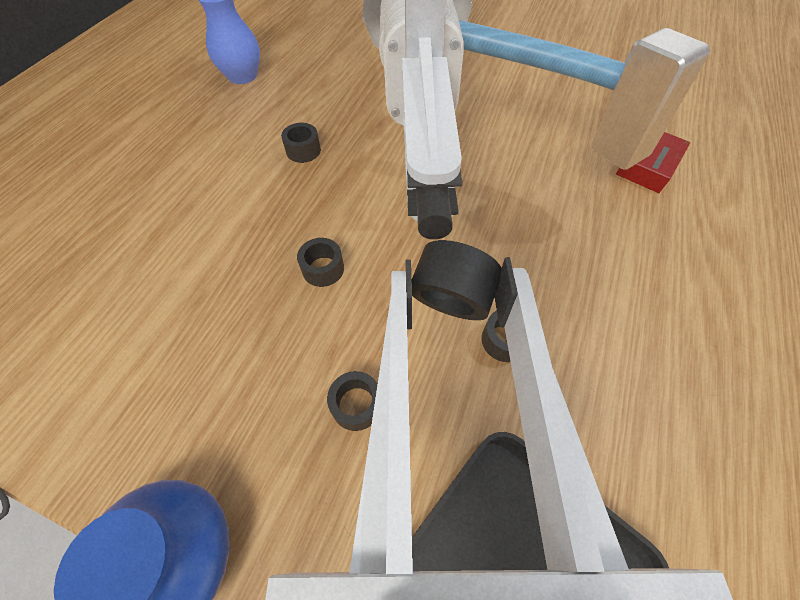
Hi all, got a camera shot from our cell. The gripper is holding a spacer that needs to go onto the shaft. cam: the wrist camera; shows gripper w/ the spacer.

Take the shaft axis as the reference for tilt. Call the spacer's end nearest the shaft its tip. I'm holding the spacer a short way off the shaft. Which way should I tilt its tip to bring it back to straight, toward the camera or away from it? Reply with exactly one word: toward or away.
away

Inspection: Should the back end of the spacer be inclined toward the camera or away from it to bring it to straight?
The back end should be inclined 14.0° toward the camera.

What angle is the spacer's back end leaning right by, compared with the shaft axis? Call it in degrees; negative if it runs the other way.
-24.9

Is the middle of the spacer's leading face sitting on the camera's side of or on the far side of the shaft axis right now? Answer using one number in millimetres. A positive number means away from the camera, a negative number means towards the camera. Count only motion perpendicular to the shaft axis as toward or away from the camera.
+3.2
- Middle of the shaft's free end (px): (435, 227)
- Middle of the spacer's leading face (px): (462, 261)
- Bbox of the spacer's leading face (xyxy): [424, 239, 502, 279]
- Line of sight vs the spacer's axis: 67.4°
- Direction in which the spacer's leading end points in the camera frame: [0.36, -0.90, 0.24]
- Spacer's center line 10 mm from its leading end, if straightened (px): (465, 283)
